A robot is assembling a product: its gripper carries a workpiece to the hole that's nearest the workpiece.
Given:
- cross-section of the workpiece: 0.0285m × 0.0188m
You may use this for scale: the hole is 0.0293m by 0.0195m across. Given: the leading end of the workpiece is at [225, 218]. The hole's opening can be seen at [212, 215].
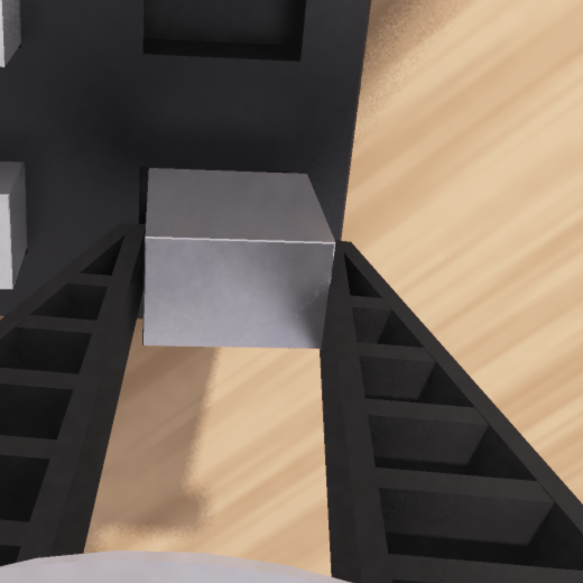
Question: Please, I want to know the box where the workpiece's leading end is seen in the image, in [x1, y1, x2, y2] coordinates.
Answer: [146, 167, 306, 265]
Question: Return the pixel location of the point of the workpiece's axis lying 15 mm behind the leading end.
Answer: [230, 254]
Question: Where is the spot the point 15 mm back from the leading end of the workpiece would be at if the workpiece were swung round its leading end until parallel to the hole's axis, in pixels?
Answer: [230, 254]
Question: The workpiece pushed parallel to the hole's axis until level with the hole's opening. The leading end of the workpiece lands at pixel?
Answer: [221, 192]
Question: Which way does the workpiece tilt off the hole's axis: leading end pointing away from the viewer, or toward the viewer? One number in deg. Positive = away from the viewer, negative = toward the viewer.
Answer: 0
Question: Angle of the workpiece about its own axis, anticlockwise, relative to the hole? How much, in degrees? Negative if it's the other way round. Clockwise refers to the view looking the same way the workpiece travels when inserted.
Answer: 0
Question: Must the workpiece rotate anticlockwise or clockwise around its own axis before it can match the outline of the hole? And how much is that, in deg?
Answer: 0°
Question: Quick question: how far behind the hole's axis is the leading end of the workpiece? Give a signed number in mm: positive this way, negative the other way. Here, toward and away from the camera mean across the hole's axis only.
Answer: -4.5
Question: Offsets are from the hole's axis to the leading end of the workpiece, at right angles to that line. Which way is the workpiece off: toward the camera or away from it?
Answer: Toward the camera, 4.5 mm.
